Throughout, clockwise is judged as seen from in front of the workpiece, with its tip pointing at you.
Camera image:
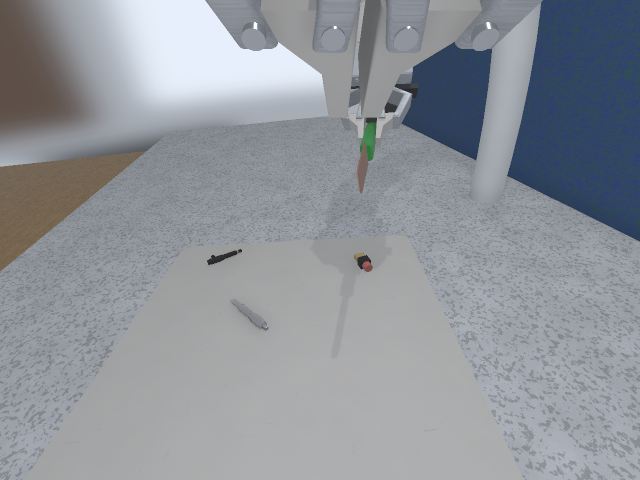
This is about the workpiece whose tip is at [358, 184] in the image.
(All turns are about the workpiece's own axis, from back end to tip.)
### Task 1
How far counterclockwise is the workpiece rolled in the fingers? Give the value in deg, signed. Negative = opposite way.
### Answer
+7
